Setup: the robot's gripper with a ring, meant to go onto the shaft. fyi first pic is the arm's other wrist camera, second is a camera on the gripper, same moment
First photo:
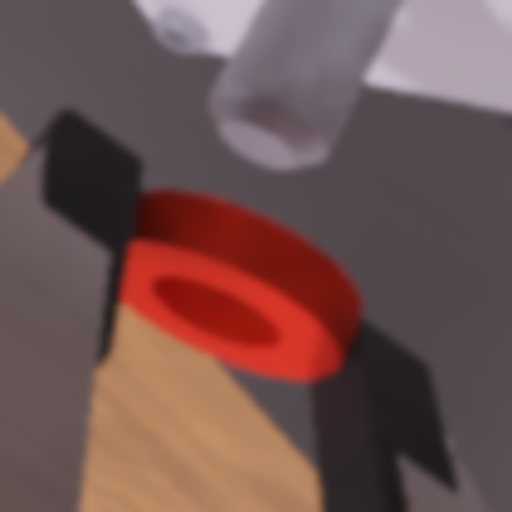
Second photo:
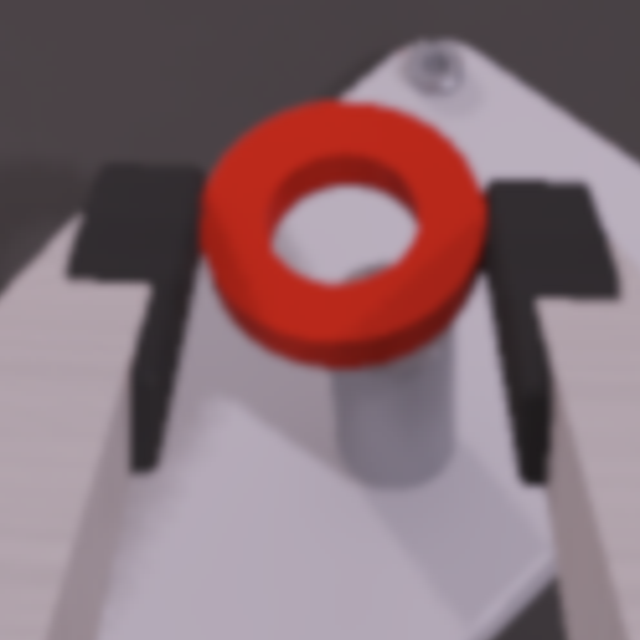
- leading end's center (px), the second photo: (346, 250)

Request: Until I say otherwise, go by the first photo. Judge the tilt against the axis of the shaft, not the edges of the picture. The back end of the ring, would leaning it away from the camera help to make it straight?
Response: Yes
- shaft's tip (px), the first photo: (258, 145)
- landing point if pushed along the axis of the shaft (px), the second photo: (352, 313)

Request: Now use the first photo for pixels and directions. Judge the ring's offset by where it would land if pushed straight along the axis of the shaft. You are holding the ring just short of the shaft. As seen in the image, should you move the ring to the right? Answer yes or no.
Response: No
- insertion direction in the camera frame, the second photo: [0.04, 0.64, 0.77]
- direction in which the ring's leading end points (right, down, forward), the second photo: [0.06, 0.60, 0.79]
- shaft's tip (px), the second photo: (388, 304)

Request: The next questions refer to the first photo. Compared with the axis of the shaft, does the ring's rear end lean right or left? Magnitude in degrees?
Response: right, 2°

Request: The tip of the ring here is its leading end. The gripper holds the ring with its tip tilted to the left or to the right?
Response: The tip is tilted to the left.
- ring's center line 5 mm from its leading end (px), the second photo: (341, 217)
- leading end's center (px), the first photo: (240, 259)
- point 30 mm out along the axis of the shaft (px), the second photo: (375, 84)
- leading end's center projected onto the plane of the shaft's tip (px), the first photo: (291, 161)
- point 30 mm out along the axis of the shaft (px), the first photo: (94, 456)
